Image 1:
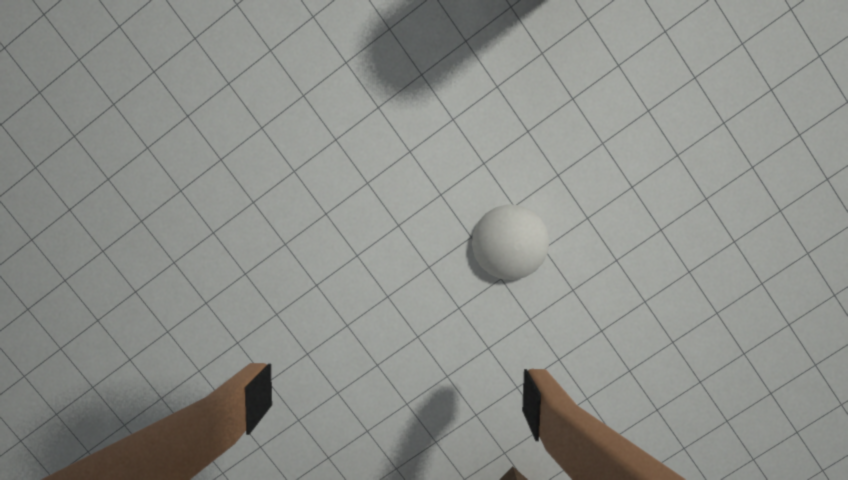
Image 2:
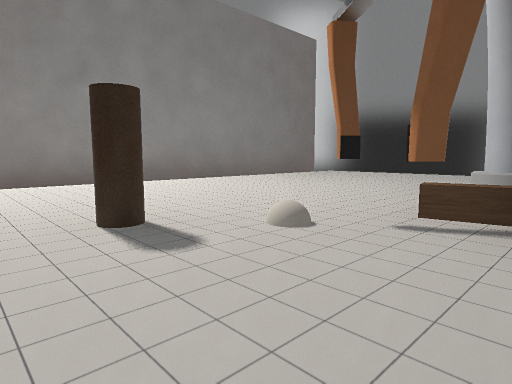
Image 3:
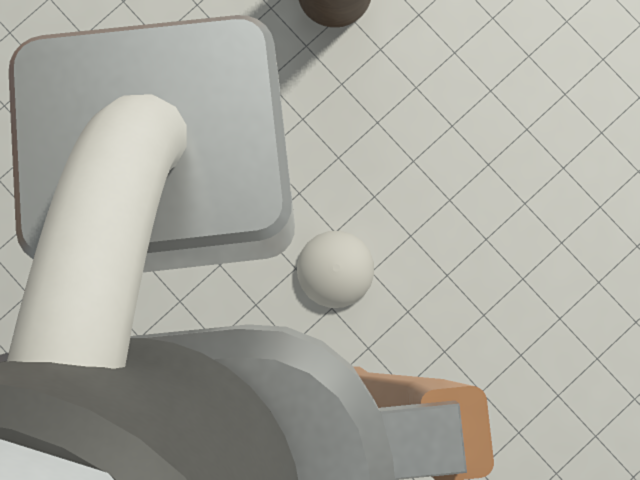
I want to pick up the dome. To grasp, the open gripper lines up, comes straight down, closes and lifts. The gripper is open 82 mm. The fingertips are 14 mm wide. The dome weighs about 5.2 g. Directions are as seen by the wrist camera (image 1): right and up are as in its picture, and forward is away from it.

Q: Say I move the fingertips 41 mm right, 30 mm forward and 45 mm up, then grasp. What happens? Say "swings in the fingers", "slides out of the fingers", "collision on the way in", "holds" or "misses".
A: slides out of the fingers

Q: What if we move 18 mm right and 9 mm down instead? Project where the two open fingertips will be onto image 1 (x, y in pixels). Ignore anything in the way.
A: (328, 412) and (579, 418)

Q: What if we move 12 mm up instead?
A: (272, 346) and (522, 351)

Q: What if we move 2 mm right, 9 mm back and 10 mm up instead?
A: (266, 361) and (536, 367)
